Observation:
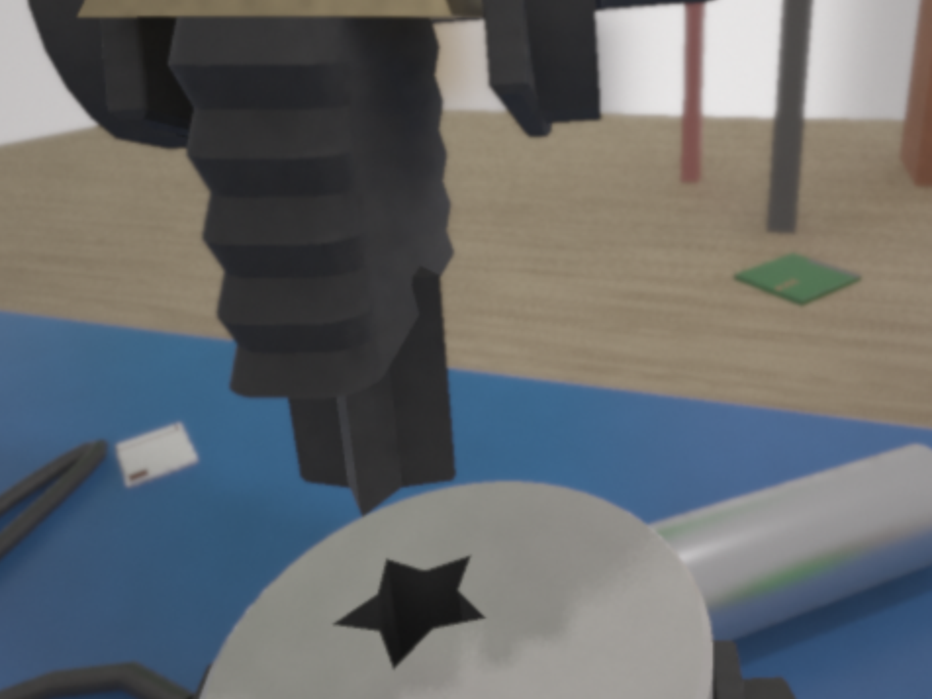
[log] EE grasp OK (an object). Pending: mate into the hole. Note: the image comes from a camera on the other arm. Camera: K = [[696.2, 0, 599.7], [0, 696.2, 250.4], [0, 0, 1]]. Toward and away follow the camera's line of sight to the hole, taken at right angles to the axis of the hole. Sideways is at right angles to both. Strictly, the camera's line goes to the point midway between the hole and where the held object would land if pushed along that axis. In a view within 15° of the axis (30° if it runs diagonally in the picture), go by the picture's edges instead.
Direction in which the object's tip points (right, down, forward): [0.00, 0.95, 0.31]
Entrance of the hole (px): (414, 602)
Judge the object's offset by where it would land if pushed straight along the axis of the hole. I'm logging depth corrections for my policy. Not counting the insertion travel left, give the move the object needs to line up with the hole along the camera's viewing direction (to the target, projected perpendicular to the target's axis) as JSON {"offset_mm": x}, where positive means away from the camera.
{"offset_mm": -1.9}
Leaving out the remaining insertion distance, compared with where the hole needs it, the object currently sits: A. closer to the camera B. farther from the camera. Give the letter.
B
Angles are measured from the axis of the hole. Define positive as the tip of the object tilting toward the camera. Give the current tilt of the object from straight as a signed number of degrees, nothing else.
-2
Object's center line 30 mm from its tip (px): (345, 114)
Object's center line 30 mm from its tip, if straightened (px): (333, 113)
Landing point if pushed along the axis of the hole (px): (404, 589)
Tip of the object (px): (386, 467)
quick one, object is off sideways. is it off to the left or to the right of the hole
to the left
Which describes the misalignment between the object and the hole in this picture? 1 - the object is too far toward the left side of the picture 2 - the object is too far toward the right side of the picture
1
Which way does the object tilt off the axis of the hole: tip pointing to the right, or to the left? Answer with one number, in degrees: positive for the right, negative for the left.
-2
